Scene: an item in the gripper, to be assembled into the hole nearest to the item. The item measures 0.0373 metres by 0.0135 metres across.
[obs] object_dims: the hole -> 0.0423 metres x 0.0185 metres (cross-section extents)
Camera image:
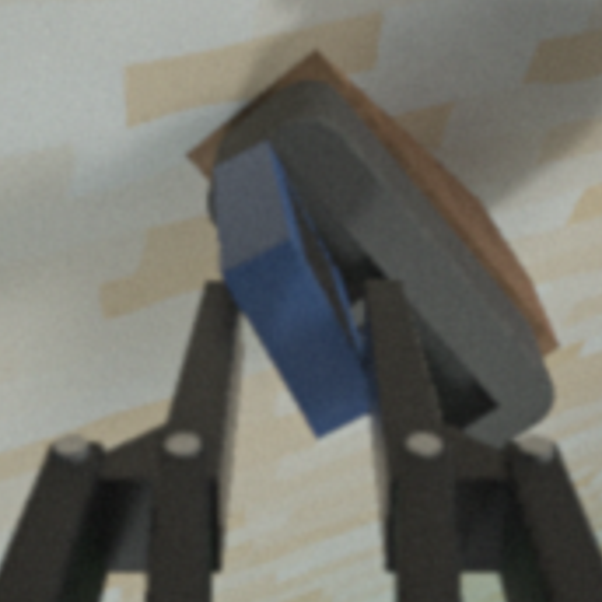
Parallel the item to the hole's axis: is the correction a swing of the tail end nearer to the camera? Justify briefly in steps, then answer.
If it were straight, the item would be seen about 23° from end-on
It's seen about 19° from end-on
Its tail end leans 23 - 19 = 4° nearer to the camera, so its leading end points further from the camera
=> no

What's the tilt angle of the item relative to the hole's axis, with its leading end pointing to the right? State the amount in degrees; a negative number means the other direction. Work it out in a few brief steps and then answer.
Leading end at (277, 223)
50 mm back along its center line: (296, 306)
If it were straight, that would be at (272, 323)
The difference has a component of 23.2 px to the right
At about 5.26 px/mm, that's 23.2 / 5.26 = 4.4 mm
Its tail end leans asin(4.4 / 50) = 5° that way, so its leading end points to the left
=> -5

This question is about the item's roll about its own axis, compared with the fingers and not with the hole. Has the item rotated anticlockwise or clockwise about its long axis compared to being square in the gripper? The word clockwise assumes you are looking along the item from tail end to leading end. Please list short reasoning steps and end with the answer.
Across its leading end, its midline runs from (252, 236) to (303, 209)
Square in the fingers, that would run from (248, 223) to (307, 222)
So it's rolled about 27° anticlockwise
=> anticlockwise

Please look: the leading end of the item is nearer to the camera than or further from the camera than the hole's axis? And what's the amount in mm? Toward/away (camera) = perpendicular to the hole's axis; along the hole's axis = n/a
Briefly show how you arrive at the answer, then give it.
Leading end at (277, 223), hole at (307, 240)
Gap along the axis ≈ 9.6 mm
Pushed straight in, it lands at (278, 207)
Its miss has a component of 31.9 px nearer to the camera
Scale that way ≈ 3.83 px/mm
Offset = 31.9 / 3.83 = 8.3 mm
=> nearer, 8.3 mm

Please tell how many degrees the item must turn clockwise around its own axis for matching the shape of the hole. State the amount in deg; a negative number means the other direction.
-13
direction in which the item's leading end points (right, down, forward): [-0.09, -0.37, 0.92]
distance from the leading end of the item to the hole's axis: 10.9 mm
